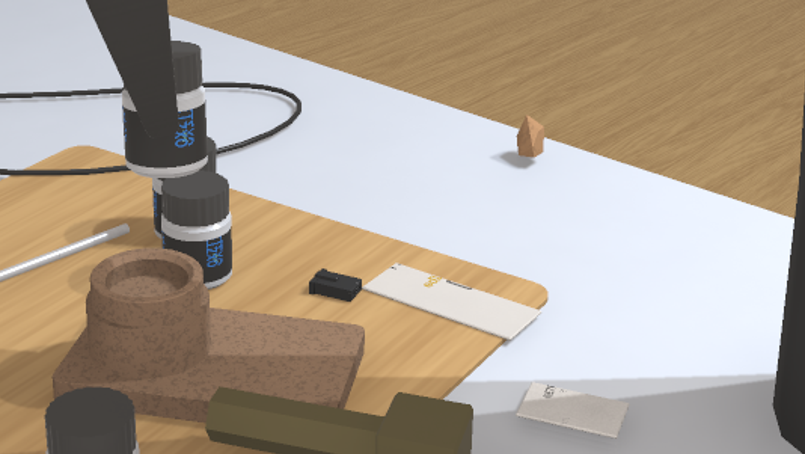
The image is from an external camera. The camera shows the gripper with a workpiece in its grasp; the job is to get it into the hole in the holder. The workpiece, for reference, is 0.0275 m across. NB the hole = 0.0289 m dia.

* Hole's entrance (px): (146, 273)
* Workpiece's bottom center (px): (167, 167)
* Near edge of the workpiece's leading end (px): (167, 178)
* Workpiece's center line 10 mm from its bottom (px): (165, 138)
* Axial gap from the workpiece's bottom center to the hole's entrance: 41.3 mm
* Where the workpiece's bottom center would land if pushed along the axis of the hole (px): (171, 275)

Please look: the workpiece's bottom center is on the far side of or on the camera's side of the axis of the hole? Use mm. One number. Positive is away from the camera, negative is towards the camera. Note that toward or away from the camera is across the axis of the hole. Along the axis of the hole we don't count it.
-2.0

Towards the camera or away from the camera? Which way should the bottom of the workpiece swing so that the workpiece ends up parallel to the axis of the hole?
Away

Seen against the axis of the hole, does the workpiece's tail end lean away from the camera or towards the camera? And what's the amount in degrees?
Away, 6°
